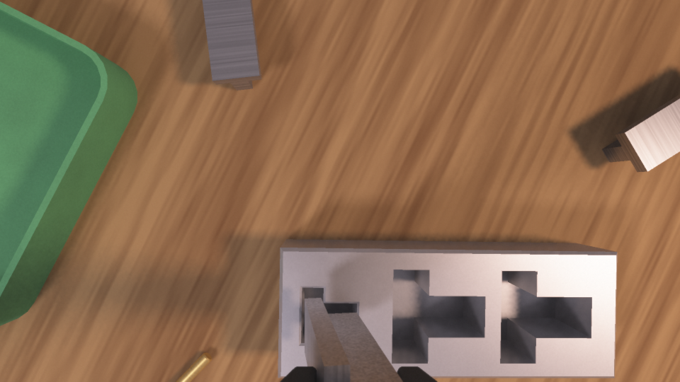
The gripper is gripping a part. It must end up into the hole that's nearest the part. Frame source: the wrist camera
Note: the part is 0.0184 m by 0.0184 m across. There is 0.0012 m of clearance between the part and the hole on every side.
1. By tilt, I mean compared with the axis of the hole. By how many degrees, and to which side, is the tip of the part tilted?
7° to the left
